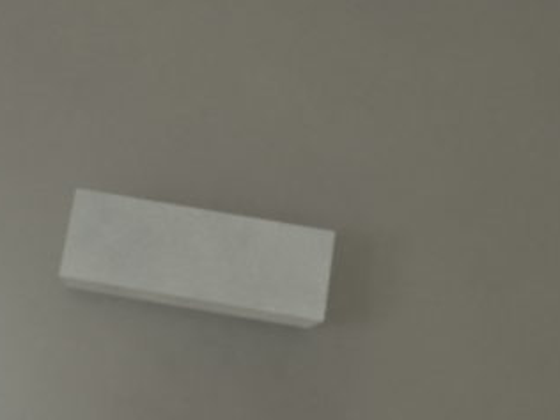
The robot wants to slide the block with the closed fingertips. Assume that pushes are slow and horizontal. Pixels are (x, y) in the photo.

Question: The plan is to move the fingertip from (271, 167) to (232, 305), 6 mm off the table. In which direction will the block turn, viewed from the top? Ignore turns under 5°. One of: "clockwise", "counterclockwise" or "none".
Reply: clockwise

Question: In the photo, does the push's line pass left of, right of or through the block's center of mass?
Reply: Right of it

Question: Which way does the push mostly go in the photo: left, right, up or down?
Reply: down
